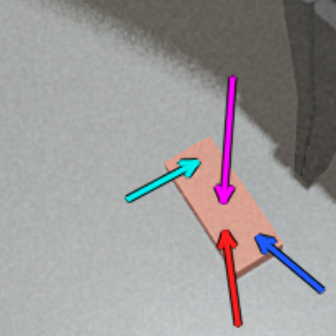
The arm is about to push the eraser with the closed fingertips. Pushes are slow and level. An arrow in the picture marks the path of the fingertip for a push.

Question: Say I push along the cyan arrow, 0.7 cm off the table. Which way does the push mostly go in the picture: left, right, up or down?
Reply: right

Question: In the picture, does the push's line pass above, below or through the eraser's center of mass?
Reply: Above it

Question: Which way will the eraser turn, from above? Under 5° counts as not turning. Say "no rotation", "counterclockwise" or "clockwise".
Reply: clockwise
